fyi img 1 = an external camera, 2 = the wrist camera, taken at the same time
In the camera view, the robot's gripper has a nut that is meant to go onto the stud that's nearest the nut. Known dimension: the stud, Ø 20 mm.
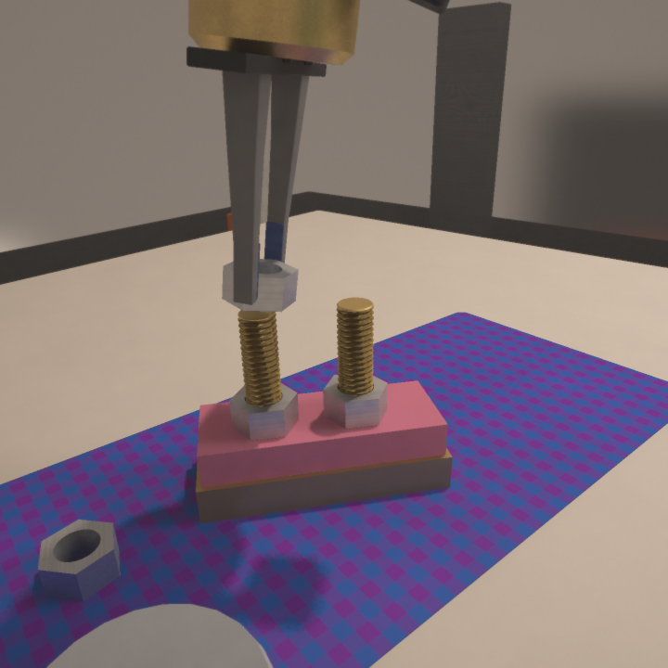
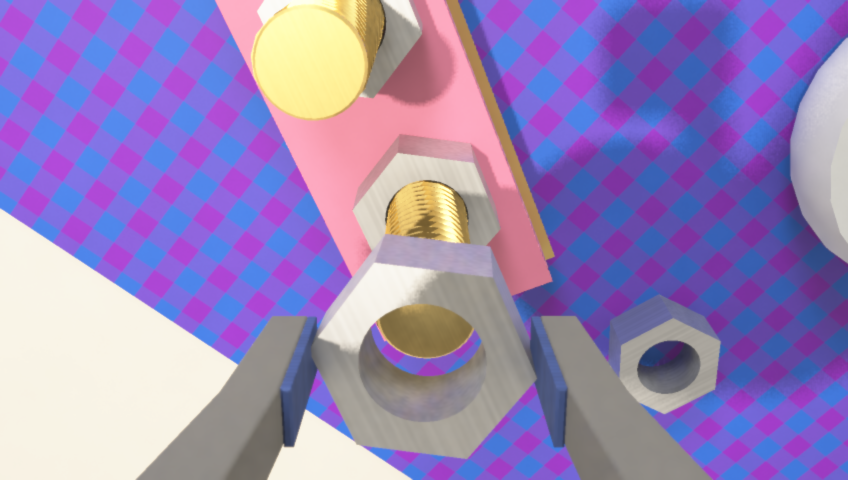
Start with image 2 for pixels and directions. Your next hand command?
Swing the nut's back end 3° right and 7° to the far side, pivoting on its leading end. Shift the nut 2.0 mm to the far side. Then push it straight on.
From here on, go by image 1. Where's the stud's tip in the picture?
(256, 312)
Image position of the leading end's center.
(259, 300)
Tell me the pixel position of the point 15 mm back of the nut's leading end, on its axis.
(261, 271)
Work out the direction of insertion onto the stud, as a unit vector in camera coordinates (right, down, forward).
[0.02, 0.92, 0.40]
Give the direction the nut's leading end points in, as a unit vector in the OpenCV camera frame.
[-0.11, 0.92, 0.38]
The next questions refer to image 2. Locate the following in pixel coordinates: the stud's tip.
(426, 316)
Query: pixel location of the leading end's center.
(427, 323)
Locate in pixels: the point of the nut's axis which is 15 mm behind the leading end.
(422, 359)
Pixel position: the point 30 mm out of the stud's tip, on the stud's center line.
(426, 410)
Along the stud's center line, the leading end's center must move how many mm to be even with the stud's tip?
6.5 mm
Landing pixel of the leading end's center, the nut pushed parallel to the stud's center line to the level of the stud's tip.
(427, 307)
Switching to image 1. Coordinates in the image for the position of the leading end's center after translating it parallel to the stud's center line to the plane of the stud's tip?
(260, 312)
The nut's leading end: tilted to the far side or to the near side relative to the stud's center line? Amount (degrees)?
0°
